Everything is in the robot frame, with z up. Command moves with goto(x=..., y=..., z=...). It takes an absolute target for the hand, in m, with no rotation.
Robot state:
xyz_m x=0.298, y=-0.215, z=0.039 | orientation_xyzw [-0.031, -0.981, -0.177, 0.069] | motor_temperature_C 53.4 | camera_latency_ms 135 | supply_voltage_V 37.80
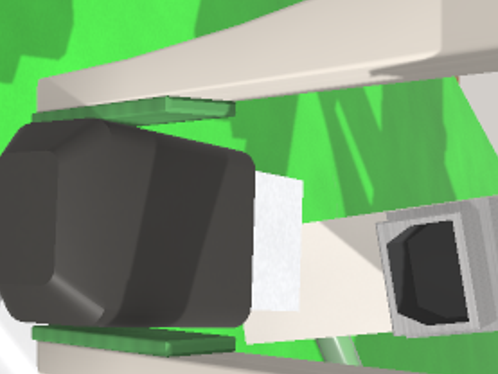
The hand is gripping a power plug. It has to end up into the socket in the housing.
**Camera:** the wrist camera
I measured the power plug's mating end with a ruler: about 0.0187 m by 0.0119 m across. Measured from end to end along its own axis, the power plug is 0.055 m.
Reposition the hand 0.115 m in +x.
goto(x=0.413, y=-0.215, z=0.039)
